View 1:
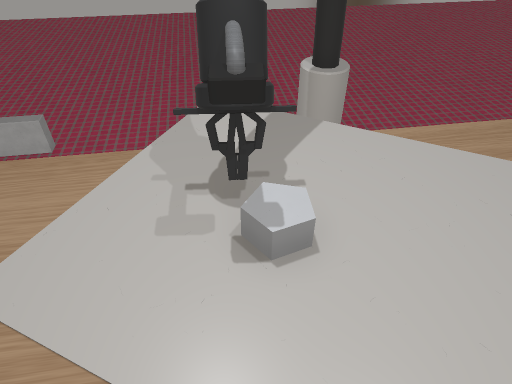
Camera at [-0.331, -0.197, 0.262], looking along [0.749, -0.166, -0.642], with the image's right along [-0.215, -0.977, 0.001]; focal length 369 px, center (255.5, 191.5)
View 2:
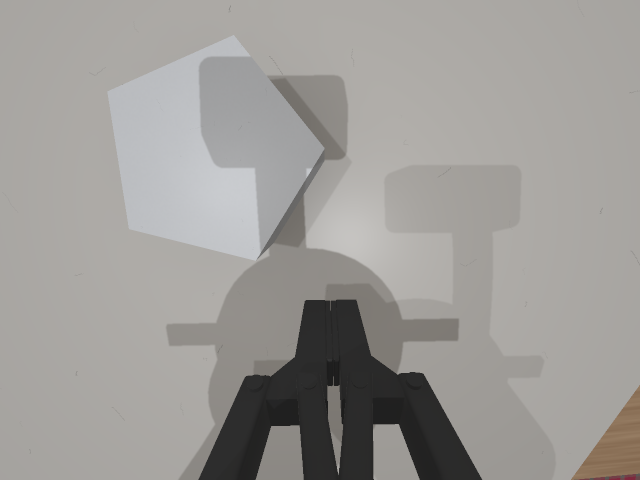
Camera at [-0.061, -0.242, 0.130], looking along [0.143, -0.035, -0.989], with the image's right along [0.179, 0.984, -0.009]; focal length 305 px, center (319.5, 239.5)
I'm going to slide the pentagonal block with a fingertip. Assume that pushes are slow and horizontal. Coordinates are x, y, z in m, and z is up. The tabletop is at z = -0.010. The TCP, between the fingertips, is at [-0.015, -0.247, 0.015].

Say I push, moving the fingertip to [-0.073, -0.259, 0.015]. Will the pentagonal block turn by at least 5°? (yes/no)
yes
